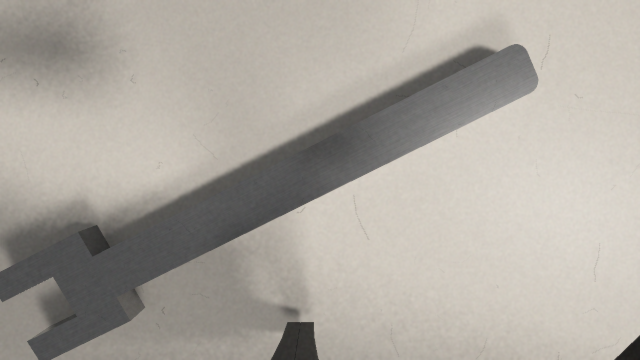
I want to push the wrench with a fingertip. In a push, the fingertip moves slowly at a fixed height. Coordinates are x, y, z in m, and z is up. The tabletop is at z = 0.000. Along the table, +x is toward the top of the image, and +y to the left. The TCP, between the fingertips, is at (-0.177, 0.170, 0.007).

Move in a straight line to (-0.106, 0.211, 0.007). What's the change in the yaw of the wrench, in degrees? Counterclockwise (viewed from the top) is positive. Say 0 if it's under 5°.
-16

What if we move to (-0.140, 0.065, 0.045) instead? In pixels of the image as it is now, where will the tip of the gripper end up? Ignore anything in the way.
(625, 293)

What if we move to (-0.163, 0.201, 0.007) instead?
(229, 300)
